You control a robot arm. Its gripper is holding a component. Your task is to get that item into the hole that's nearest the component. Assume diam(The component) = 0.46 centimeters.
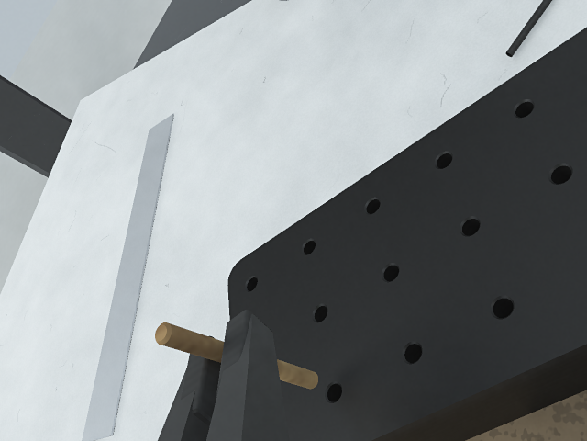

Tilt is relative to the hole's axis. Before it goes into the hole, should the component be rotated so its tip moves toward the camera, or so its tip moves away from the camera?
It should be rotated so its tip moves toward the camera.
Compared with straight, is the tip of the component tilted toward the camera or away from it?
The tip is tilted 10° away from the camera.
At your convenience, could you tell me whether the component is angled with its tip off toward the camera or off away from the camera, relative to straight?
Away
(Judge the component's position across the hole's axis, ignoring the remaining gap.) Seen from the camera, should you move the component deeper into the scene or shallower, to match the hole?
Shallower
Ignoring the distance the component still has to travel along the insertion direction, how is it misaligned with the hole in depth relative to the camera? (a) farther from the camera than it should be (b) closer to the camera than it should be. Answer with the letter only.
a
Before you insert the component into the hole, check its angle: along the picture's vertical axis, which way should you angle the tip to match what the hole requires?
Down
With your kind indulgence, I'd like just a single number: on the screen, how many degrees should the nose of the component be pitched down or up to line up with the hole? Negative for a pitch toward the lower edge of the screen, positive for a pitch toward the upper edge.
-4°
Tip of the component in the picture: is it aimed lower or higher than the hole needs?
higher
